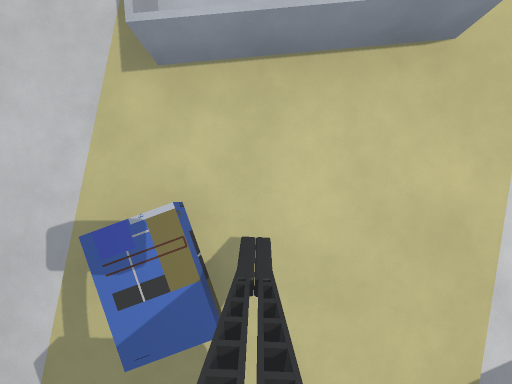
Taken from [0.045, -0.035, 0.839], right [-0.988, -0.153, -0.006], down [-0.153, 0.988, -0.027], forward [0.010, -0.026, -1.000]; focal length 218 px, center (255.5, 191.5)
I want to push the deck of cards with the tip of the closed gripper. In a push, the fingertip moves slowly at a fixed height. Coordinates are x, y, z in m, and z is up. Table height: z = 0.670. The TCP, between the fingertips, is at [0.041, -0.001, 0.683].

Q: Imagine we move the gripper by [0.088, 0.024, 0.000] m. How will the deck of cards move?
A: It slides, and turns counterclockwise by about 35° (seen from above).
